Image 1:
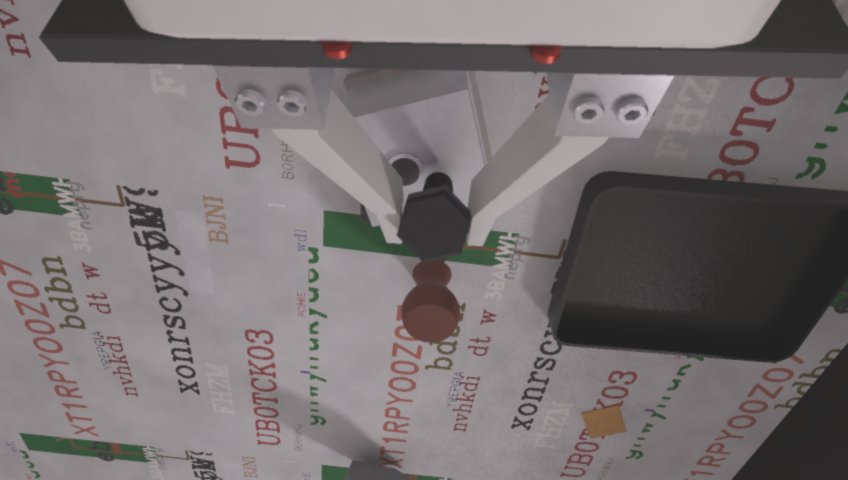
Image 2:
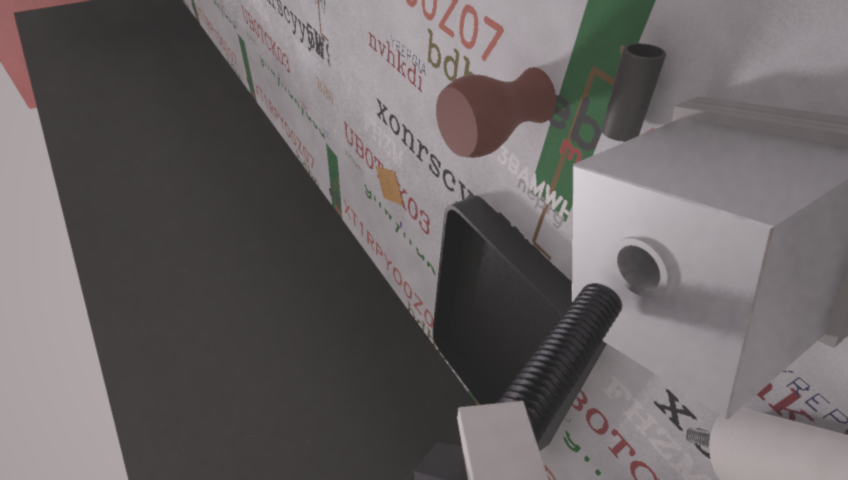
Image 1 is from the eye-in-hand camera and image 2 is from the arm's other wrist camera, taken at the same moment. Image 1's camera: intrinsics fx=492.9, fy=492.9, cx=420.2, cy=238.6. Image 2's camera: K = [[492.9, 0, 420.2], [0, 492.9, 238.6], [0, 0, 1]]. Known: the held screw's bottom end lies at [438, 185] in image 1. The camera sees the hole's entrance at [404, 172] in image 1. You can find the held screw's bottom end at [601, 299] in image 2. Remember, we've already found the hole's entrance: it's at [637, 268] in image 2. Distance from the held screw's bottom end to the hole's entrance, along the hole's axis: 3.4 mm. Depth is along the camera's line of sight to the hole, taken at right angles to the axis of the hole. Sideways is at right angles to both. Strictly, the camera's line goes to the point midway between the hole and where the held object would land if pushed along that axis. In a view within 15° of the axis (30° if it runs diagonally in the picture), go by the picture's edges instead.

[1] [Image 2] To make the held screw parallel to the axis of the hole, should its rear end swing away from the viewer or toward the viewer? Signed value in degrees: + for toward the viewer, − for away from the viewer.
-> -9

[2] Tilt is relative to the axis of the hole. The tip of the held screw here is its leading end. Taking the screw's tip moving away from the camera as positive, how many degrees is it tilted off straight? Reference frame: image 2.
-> 9°
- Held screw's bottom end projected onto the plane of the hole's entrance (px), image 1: [438, 181]
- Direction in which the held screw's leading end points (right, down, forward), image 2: [0.62, -0.52, 0.58]
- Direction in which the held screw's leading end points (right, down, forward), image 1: [0.05, -0.27, 0.96]
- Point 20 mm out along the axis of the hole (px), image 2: [582, 301]
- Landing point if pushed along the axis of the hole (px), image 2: [610, 294]
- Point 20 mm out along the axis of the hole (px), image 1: [400, 195]

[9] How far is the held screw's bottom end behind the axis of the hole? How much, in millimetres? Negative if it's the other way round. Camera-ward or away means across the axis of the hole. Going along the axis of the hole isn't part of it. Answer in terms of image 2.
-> 15

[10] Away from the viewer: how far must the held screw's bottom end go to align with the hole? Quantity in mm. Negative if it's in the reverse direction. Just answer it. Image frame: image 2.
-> -15

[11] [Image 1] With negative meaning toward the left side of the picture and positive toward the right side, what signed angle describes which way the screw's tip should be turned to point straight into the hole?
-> -2°

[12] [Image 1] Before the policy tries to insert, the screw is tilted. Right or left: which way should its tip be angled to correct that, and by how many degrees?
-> Left, 2 degrees
